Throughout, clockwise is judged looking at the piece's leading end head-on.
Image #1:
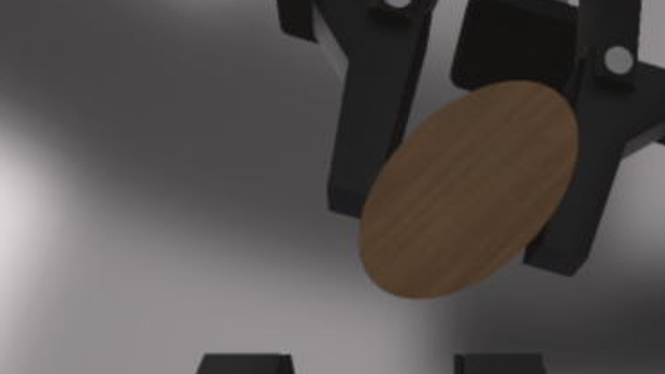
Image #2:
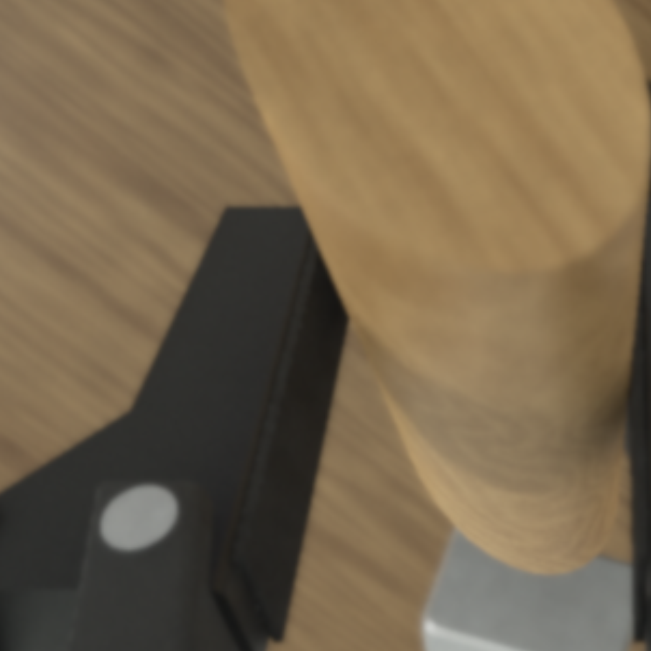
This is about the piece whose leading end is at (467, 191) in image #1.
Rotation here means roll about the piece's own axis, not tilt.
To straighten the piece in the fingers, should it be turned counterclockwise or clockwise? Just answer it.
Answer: counterclockwise

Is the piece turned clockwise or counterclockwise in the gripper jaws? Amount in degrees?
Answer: clockwise, 32 deg
